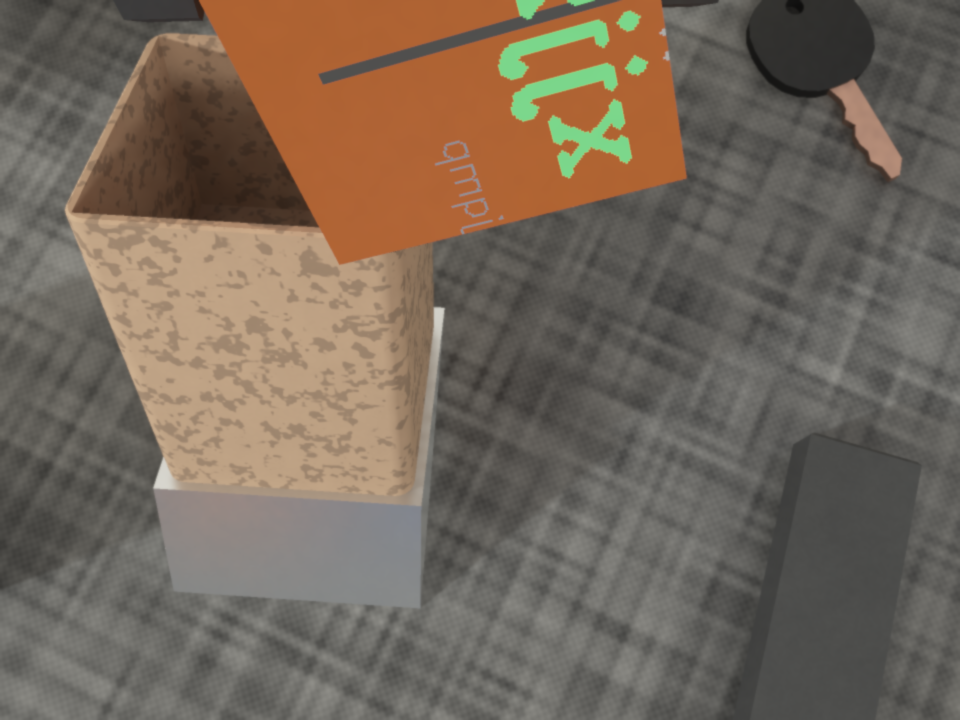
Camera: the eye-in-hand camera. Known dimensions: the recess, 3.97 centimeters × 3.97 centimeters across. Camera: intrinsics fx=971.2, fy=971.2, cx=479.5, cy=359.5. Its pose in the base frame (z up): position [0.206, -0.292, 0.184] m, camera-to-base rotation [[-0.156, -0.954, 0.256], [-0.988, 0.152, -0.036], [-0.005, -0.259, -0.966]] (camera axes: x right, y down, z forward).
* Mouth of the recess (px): (262, 124)
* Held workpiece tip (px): (496, 120)
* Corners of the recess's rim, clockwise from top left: (158, 36), (421, 50), (388, 231), (71, 212)
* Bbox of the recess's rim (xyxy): [71, 36, 421, 231]
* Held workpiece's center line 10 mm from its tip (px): (472, 45)
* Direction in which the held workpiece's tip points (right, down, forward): [0.27, 0.63, 0.73]
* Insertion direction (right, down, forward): [-0.02, 0.64, 0.77]
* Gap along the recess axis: 13.8 mm
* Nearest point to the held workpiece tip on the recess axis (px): (245, 33)

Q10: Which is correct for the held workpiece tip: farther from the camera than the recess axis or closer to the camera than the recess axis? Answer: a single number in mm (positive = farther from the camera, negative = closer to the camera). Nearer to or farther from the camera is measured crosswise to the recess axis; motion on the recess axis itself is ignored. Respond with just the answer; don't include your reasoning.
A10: -20.5

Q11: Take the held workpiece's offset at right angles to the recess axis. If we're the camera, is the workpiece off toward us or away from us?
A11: toward us

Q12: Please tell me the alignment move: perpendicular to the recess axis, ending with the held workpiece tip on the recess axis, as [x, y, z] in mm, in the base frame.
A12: [20.4, 28.6, -6.3]

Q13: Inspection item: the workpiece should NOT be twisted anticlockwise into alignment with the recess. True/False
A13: True

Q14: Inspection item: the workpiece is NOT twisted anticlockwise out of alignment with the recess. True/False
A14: False

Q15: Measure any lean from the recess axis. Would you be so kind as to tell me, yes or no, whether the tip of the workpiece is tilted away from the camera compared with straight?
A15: No

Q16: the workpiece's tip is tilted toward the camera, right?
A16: yes

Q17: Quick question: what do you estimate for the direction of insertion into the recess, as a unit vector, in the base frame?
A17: [-0.41, 0.09, -0.91]

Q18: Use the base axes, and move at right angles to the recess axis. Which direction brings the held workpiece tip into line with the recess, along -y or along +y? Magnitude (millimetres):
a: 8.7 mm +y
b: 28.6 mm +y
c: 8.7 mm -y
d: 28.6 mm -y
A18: b

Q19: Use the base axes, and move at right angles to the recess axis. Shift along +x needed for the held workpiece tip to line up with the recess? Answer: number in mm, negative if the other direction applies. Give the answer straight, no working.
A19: 20.4

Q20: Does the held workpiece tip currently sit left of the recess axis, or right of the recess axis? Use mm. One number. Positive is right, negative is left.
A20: 29.1

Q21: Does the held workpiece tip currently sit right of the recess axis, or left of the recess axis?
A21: Right

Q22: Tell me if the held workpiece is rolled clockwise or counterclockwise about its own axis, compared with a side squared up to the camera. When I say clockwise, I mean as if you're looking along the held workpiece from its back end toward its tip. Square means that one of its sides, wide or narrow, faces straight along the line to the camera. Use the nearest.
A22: Clockwise
